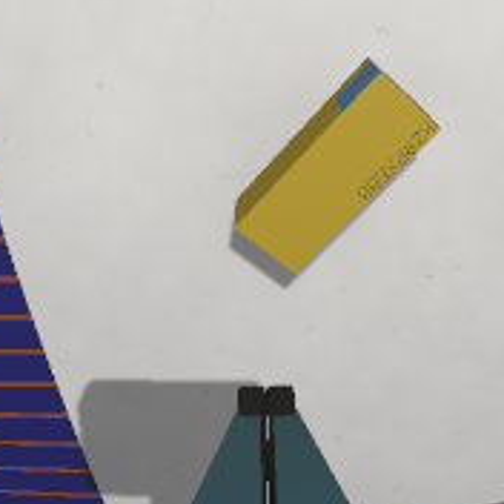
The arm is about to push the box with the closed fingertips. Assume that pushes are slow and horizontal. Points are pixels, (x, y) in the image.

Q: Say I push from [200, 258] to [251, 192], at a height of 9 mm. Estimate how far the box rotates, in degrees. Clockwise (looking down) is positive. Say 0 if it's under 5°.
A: 12
